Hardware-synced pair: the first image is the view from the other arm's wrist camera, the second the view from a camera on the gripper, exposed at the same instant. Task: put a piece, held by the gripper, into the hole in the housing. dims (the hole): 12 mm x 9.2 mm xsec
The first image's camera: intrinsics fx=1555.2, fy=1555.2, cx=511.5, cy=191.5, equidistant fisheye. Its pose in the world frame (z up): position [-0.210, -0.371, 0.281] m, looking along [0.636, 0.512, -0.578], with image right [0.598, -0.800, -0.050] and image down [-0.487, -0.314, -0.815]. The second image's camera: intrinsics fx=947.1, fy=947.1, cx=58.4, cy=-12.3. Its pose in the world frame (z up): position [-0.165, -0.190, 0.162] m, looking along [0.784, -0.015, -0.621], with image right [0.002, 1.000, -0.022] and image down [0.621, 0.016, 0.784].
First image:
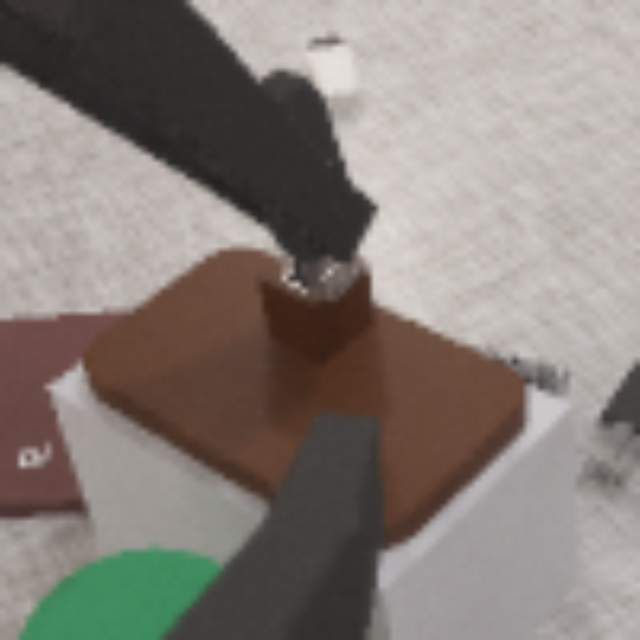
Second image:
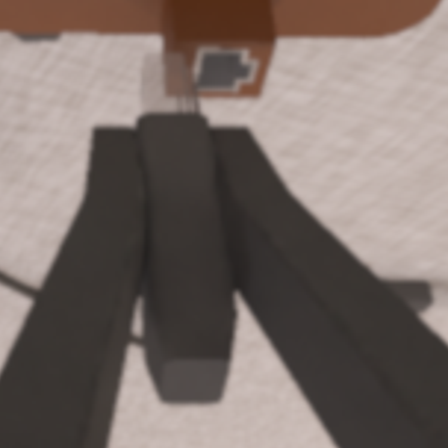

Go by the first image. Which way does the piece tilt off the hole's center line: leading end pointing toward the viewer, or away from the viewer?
away

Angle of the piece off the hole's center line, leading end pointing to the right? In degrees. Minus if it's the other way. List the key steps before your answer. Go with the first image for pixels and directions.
Leading end at [337, 282]
50 mm back along its center line: [276, 106]
If it were straight, that would be at [309, 85]
The difference has a component of 34.8 px to the left
At about 5.04 px/mm, that's 34.8 / 5.04 = 6.9 mm
Its tail end leans asin(6.9 / 50) = 8° that way, so its leading end points to the right
So: 8

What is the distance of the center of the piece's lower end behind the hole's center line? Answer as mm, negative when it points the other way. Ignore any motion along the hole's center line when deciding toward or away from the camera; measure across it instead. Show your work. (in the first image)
The first image: leading end at [337, 282], hole at [312, 269]
The second image: leading end at [160, 75], hole at [218, 71]
Let g be the gap along the axis, d the offset away from the first image's camera, and s the offset to the right in the first image
s ≈ 5.0 mm
In the first image it looks -3.5 mm out along the axis: 0.8 g + 0.61 d - 0.01 s = -3.5
In the second image it looks -9.8 mm across the axis (right is positive): 0.61 d - 0.8 s = -9.8
Solving: g = 2.9 mm, d = -9.5 mm
So: -9.5
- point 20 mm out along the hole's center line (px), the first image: [301, 197]
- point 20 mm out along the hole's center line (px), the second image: [228, 173]
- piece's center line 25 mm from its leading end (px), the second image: [174, 196]
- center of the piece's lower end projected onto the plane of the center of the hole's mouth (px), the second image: [160, 61]
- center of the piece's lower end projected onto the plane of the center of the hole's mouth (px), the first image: [339, 292]

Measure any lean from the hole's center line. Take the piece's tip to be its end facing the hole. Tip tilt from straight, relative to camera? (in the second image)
9° away from the camera.

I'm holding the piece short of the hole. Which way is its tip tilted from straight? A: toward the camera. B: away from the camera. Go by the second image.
B
